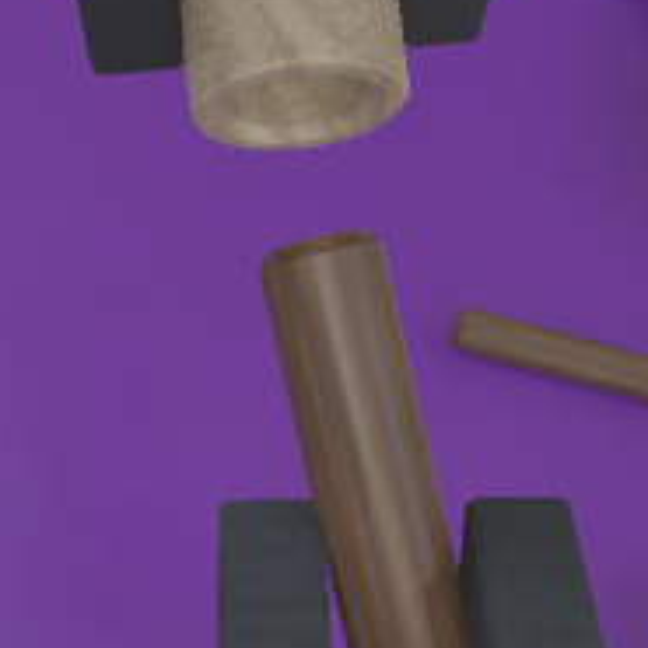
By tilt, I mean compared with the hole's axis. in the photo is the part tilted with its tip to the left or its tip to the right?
left
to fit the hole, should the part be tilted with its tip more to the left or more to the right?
right
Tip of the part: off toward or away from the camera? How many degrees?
Toward, 15°
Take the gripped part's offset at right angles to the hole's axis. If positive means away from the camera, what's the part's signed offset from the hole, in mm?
-2 mm
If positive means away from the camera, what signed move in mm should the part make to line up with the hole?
+2 mm
